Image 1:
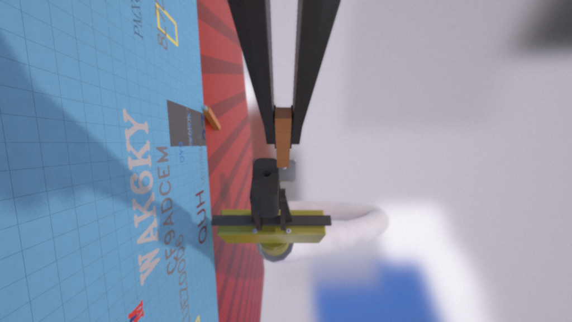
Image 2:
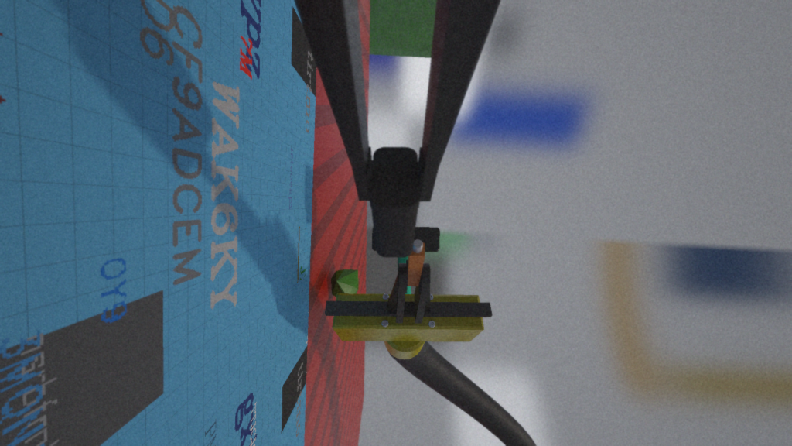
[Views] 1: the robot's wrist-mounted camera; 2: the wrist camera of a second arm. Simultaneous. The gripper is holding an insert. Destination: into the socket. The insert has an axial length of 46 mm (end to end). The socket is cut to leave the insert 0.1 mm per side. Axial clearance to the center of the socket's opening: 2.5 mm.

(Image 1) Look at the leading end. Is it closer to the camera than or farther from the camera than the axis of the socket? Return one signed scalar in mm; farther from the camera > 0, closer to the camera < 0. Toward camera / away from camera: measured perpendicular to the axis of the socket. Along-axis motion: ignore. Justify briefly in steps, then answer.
Leading end at [282, 167], socket at [266, 173]
Gap along the axis ≈ 2.5 mm
Pushed straight in, it lands at [282, 169]
Its miss has a component of 3.4 px farther from the camera
Scale that way ≈ 1.37 px/mm
Offset = 3.4 / 1.37 = 2.5 mm
Answer: 2.5
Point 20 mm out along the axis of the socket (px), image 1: [264, 155]
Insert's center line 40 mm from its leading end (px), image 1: [283, 122]
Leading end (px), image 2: [418, 243]
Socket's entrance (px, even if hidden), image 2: [396, 234]
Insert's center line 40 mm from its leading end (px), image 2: [412, 277]
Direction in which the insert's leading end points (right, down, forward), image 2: [0.01, -0.55, -0.83]
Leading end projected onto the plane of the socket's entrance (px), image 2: [418, 240]
